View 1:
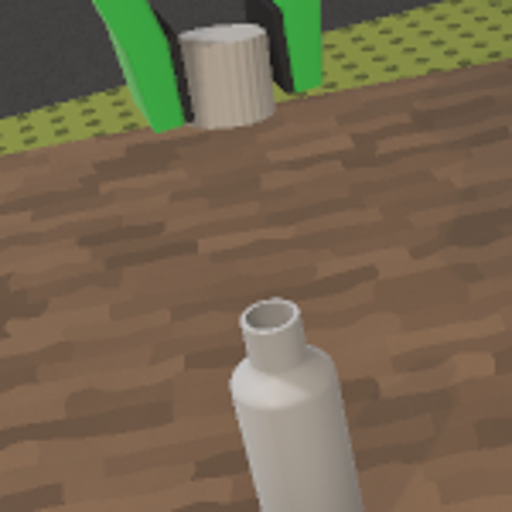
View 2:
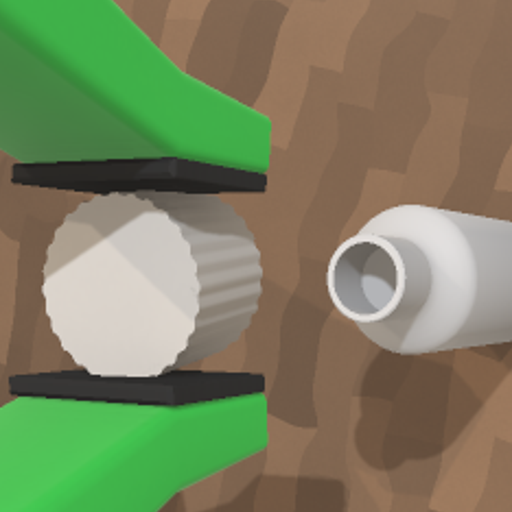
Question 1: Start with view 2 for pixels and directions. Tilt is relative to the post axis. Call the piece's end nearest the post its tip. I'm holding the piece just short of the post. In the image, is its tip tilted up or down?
Up

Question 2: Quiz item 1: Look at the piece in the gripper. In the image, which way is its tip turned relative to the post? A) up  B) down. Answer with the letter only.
A

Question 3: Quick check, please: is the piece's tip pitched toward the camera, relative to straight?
No

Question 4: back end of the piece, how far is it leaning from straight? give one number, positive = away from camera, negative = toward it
-8°
